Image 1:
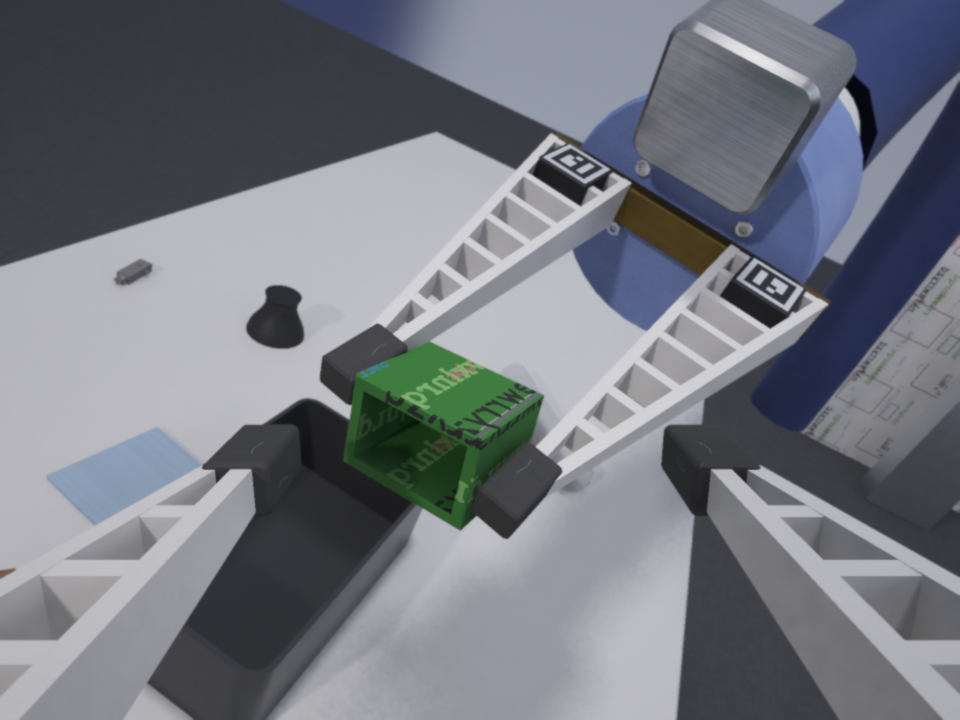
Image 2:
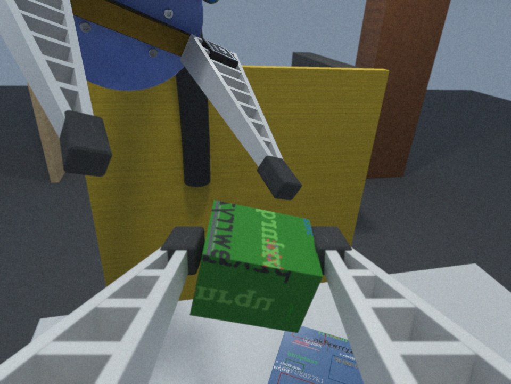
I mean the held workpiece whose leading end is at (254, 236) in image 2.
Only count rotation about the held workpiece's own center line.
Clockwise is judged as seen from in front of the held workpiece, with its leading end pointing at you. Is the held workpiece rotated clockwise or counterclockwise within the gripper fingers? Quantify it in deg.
14° counterclockwise
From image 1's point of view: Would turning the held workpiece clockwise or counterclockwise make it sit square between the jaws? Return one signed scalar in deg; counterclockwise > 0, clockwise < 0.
-14
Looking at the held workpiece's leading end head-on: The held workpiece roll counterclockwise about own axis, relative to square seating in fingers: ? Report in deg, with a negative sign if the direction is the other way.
14
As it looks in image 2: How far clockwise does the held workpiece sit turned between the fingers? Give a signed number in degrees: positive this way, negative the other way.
14
